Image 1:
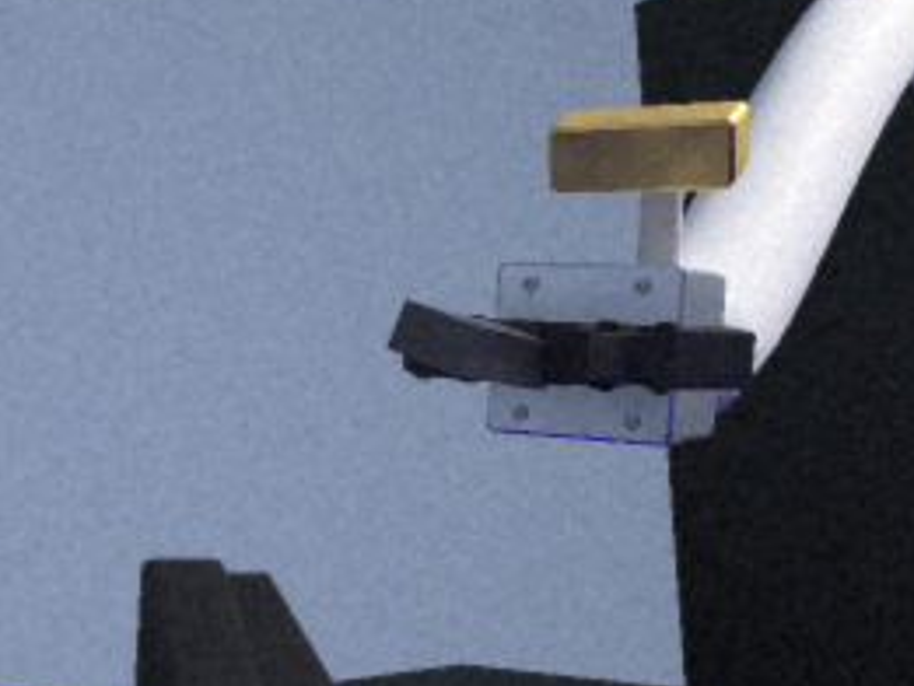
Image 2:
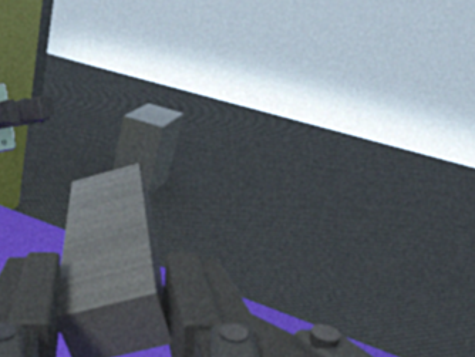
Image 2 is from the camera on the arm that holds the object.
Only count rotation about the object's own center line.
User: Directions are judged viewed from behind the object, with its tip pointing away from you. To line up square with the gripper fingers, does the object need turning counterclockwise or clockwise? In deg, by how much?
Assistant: 18° clockwise
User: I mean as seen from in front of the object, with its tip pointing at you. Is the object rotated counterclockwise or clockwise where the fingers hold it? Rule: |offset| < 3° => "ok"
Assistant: Clockwise
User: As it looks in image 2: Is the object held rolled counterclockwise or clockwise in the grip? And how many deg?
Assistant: 18° counterclockwise
